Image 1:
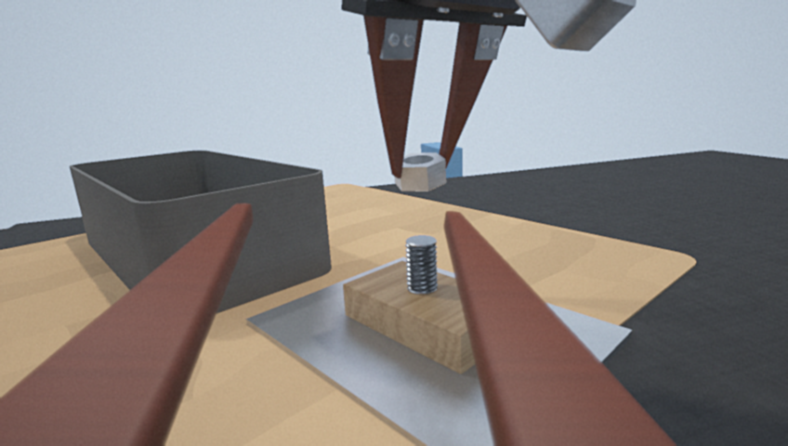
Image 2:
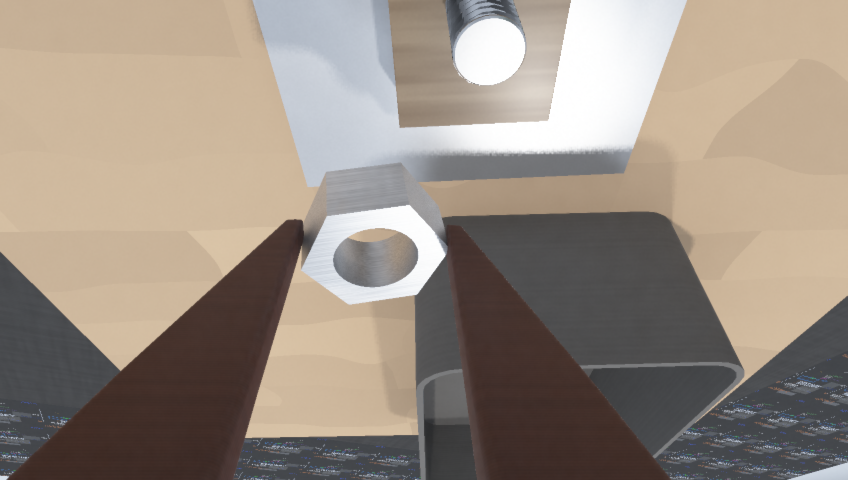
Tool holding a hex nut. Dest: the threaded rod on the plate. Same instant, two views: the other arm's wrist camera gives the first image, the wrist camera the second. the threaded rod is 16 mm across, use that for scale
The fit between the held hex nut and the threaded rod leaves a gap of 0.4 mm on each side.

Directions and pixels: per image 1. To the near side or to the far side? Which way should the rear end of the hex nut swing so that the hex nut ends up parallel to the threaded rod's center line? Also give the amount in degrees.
far side, 8°
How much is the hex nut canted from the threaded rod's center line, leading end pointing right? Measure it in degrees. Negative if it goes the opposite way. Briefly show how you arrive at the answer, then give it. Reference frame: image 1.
Leading end at (420, 183)
10 mm back along its center line: (418, 165)
If it were straight, that would be at (419, 165)
The difference has a component of 0.8 px left
At about 1.82 px/mm, that's 0.8 / 1.82 = 0.4 mm
Its rear end leans asin(0.4 / 10) = 2° that way, so its leading end points right
So: 2
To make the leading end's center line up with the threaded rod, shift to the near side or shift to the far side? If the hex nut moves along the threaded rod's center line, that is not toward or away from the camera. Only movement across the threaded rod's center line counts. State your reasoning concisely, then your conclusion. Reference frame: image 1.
Image 1: leading end at (420, 183), threaded rod at (420, 239)
Image 2: leading end at (371, 214), threaded rod at (489, 53)
Let g be the gap along the axis, d the offset away from image 1's camera, and s the offset to the right in image 1
s ≈ 0.5 mm
In image 1 it looks 31.6 mm out along the axis: 0.95 g + 0.32 d = 31.6
In image 2 it looks -32.1 mm across the axis (right is positive): -0.89 d - 0.46 s = -32.1
Solving: g = 21.2 mm, d = 35.8 mm
So: near side
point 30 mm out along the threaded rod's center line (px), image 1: (419, 180)
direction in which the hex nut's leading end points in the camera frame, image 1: [0.09, 0.90, 0.42]
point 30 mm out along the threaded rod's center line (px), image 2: (510, 143)
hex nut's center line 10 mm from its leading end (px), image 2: (374, 246)
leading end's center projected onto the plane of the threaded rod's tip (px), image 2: (375, 152)
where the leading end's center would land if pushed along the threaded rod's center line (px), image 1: (421, 219)
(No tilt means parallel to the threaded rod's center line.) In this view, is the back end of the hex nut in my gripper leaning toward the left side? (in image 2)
No
